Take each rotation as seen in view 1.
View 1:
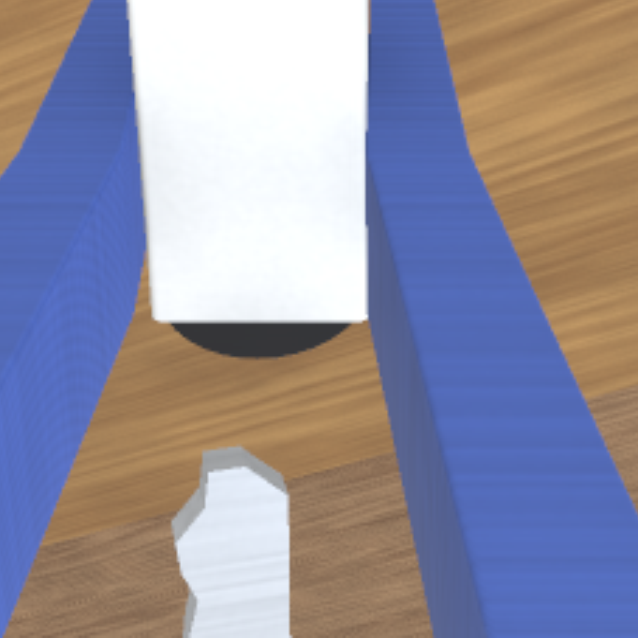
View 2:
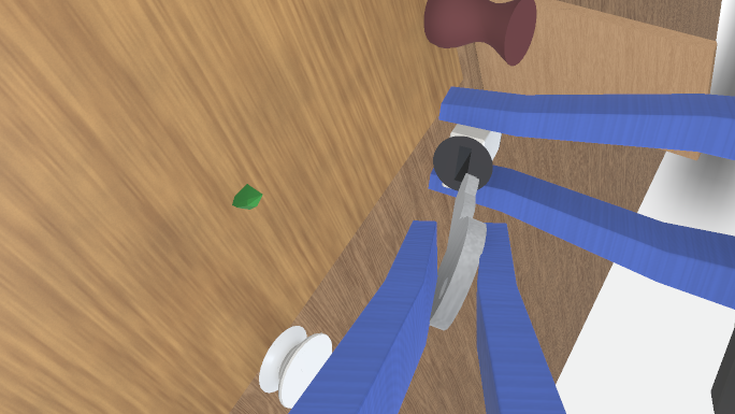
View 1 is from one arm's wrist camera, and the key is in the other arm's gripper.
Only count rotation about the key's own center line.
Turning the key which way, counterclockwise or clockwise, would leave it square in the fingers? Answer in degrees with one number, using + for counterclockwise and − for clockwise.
-23
